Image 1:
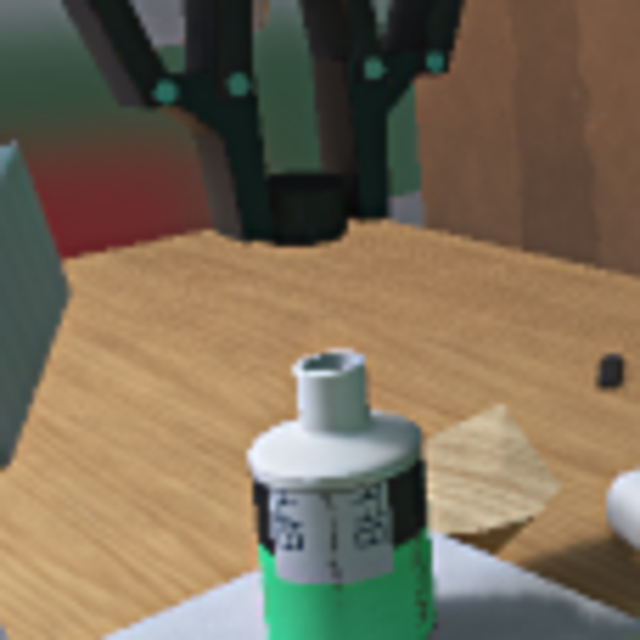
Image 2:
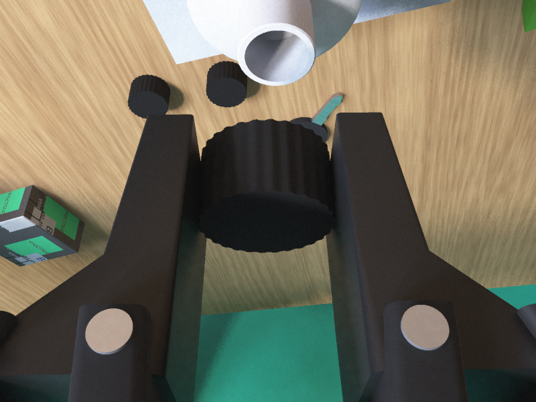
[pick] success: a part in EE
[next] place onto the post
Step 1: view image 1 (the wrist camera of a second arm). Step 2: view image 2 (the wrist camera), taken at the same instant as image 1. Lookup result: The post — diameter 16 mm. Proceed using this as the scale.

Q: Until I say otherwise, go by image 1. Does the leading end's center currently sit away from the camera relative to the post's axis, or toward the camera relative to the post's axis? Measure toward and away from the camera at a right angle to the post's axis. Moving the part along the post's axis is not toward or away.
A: away
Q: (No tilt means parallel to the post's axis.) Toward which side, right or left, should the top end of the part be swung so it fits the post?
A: left
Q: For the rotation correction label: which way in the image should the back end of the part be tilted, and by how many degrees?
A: Left, 2°
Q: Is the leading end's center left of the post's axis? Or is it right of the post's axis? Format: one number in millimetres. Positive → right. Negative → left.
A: -3.9
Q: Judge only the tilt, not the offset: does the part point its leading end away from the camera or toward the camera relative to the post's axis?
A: away
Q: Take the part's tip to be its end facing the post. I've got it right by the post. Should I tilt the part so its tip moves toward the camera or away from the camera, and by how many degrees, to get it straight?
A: Tip toward the camera, 5°
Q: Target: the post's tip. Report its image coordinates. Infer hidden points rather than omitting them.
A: (330, 362)
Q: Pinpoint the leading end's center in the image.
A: (301, 233)
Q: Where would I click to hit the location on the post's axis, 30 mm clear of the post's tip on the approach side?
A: (319, 235)
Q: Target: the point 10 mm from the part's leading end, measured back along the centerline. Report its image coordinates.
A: (299, 191)
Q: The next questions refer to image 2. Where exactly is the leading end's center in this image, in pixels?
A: (265, 159)
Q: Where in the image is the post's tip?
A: (276, 57)
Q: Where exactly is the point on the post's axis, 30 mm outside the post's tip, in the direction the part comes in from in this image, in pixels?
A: (281, 175)
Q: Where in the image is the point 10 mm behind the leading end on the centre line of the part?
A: (266, 213)
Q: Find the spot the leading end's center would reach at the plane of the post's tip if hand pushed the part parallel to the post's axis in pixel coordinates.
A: (263, 39)
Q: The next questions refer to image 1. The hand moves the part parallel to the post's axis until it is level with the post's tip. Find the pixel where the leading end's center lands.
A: (312, 359)
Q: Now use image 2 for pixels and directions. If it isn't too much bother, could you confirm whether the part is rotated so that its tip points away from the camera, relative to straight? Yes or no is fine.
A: No
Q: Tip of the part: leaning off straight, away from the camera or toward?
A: Toward
